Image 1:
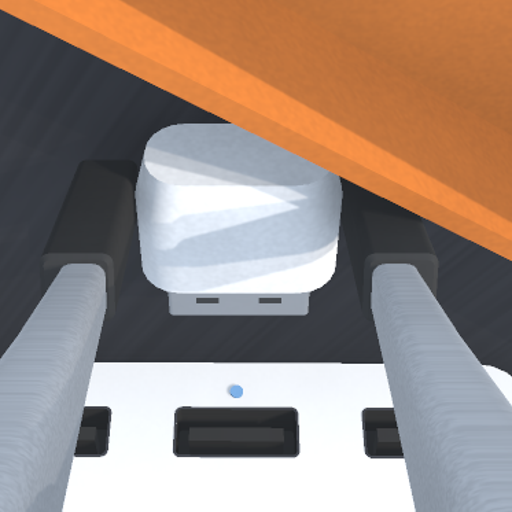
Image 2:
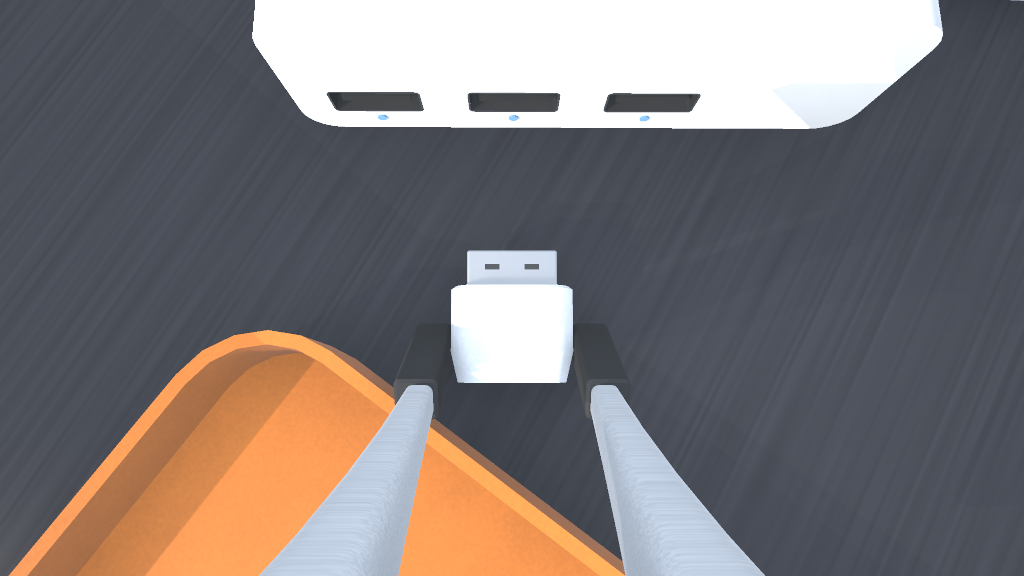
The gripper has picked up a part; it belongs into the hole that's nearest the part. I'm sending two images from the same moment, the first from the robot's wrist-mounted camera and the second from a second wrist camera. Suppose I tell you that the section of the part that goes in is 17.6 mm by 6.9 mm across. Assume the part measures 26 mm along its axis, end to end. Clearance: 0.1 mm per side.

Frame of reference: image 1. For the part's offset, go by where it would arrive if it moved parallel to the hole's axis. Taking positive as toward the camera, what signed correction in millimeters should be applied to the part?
+4.1 mm
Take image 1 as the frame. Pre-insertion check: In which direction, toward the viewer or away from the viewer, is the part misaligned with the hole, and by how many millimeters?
Away from the viewer, 4.1 mm
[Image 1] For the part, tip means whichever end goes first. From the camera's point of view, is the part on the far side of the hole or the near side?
The far side
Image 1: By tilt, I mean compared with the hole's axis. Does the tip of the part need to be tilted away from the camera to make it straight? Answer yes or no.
yes
